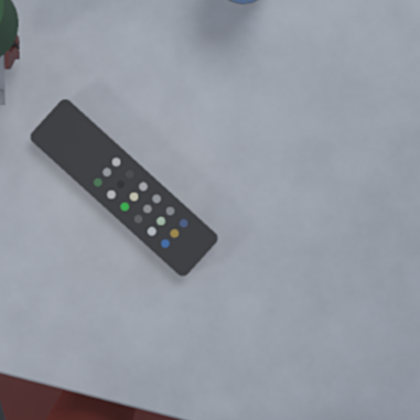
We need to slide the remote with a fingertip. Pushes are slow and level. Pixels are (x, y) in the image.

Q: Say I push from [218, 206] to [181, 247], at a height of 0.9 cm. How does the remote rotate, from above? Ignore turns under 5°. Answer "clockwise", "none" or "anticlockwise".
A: clockwise
